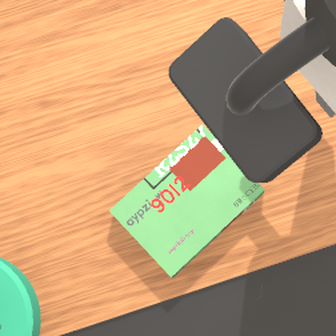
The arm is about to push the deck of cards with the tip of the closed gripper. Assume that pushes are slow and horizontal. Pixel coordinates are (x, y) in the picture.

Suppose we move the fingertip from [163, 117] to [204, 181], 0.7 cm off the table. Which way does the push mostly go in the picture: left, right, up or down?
down

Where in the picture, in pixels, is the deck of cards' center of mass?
[187, 201]

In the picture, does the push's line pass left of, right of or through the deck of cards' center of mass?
Right of it

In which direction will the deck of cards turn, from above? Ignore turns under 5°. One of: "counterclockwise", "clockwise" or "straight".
clockwise
